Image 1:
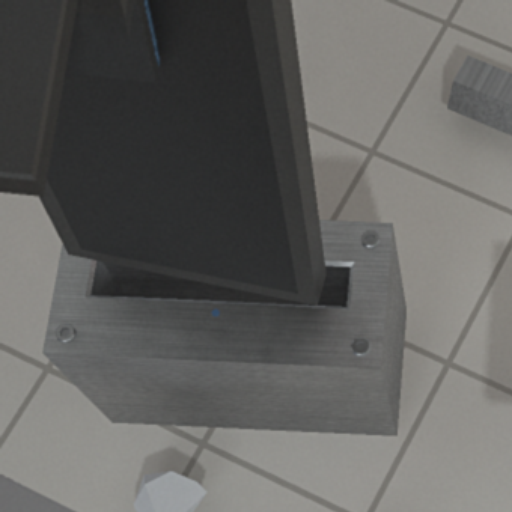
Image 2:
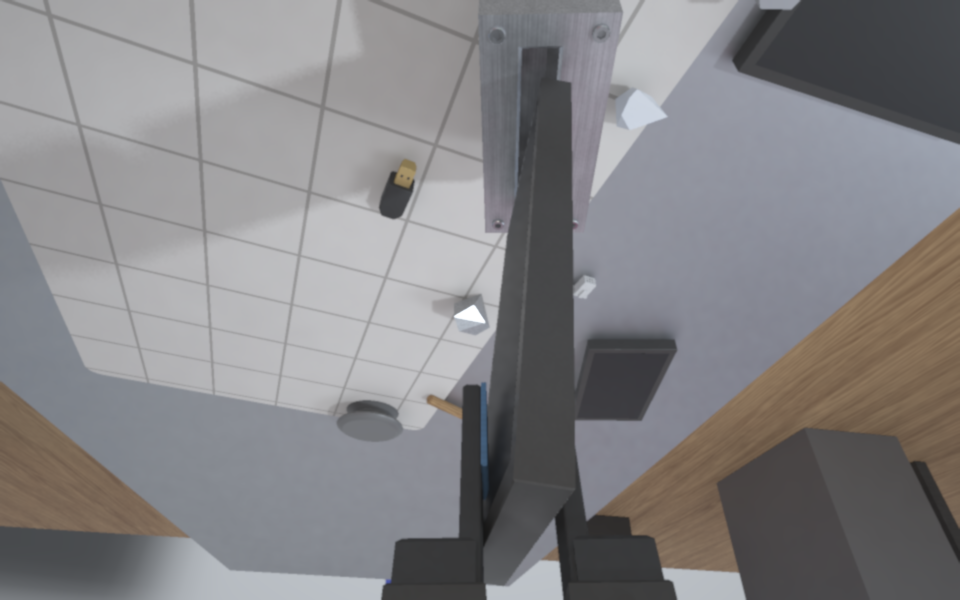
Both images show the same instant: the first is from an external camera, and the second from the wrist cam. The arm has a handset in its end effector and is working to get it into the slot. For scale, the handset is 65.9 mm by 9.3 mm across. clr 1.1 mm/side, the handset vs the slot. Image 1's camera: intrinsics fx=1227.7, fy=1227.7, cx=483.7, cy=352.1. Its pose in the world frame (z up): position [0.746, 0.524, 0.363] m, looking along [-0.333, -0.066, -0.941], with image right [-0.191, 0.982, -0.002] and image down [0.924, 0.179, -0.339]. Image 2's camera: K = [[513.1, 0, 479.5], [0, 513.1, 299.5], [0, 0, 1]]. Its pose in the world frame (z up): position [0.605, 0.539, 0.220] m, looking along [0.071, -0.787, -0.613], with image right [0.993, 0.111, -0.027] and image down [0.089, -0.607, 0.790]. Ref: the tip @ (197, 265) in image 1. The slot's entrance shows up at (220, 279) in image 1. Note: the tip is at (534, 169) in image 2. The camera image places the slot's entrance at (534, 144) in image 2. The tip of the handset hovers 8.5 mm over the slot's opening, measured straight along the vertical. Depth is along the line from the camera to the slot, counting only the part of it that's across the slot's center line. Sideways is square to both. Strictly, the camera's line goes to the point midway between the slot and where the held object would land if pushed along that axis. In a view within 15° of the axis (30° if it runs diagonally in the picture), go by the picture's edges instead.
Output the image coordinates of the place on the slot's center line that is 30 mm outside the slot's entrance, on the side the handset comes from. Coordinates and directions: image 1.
(195, 230)

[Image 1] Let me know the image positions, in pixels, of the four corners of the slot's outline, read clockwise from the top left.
(96, 254), (350, 265), (346, 305), (89, 293)

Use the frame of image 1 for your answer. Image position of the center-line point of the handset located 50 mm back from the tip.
(163, 157)

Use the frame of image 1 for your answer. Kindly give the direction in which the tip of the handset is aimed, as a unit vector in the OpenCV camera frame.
[-0.06, 0.41, 0.91]

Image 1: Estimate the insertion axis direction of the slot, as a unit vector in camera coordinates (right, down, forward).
[0.00, 0.34, 0.94]

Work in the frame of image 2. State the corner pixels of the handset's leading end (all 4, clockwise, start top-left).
(541, 76), (571, 81), (529, 239), (506, 235)

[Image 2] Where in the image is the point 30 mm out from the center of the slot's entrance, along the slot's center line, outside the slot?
(538, 201)

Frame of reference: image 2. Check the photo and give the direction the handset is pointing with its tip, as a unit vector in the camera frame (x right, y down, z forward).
[0.11, -0.75, 0.65]

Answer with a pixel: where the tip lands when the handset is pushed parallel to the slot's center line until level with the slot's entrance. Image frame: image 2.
(533, 154)

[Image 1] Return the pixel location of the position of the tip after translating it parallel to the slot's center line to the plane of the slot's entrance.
(205, 278)

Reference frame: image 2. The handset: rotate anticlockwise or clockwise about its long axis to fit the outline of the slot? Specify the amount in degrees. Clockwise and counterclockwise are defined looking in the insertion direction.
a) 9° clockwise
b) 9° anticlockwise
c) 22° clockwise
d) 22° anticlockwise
b

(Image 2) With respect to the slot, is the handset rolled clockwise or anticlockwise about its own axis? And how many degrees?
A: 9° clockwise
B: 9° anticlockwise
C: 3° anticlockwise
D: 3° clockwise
A

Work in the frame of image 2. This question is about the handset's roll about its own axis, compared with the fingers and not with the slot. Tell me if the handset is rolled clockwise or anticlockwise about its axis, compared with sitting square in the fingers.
Clockwise

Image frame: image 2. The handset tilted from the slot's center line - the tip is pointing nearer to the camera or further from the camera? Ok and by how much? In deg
Further, 4°

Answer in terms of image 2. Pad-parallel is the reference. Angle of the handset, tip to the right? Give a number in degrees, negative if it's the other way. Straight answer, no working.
7

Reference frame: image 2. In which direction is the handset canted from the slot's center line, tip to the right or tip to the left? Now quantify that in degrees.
Right, 4°

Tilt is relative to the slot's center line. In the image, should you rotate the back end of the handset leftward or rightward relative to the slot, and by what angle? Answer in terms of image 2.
Rightward, 4°

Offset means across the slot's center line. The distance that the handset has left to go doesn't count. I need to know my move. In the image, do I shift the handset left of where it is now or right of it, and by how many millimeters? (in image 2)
Right of it, 0.6 mm

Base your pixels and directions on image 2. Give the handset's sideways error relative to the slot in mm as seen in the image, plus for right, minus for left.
-0.6 mm

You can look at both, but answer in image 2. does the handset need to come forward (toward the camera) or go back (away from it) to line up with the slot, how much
forward, 4.1 mm

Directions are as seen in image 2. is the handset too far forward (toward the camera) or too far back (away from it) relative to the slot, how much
too far back, 4.1 mm
